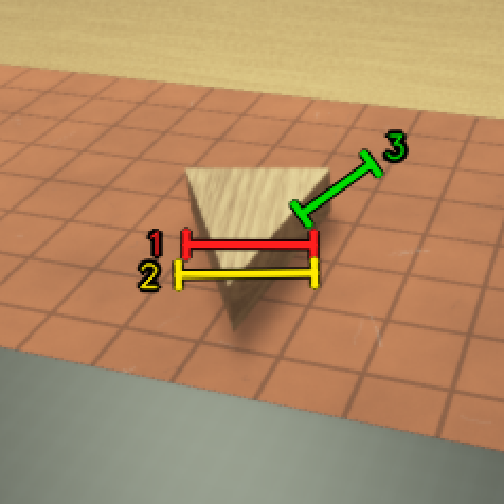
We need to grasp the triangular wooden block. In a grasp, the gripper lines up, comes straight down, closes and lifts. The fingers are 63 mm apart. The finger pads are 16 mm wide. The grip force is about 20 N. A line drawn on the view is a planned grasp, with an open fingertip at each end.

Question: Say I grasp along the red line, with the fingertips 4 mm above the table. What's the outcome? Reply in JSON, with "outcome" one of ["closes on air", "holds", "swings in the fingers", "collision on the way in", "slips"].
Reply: {"outcome": "holds"}
